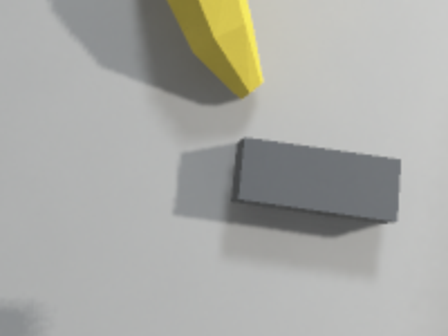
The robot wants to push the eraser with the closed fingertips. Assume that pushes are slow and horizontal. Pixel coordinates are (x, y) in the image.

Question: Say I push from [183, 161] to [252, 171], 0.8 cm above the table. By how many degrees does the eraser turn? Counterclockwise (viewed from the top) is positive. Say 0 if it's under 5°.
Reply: 0
